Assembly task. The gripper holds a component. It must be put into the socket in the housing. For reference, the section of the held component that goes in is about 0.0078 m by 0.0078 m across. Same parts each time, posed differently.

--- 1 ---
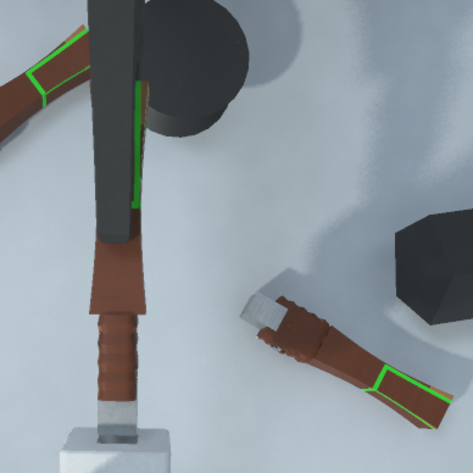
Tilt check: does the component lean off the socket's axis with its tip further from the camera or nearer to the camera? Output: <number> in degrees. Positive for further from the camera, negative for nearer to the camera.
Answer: 0.0

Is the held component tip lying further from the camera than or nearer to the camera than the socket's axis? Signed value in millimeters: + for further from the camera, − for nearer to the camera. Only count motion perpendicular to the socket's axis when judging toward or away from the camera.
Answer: 0.0

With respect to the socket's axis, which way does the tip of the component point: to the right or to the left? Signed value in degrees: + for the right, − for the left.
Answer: 0.0
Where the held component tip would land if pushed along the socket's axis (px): (117, 438)

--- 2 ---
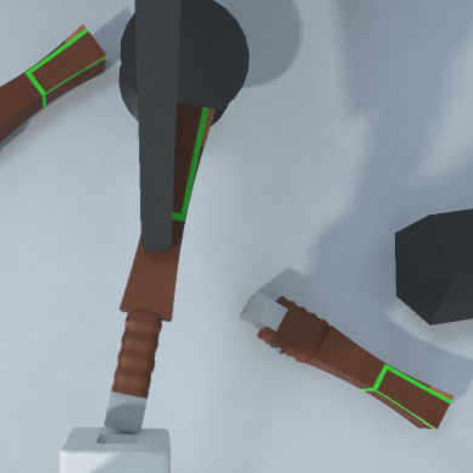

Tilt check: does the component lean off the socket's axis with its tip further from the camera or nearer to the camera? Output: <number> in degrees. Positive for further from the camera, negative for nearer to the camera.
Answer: -6.0

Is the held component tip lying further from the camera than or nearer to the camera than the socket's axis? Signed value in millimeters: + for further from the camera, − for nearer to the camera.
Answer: 4.5

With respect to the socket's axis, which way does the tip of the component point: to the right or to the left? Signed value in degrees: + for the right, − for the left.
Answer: -11.0
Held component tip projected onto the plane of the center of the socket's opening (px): (122, 433)
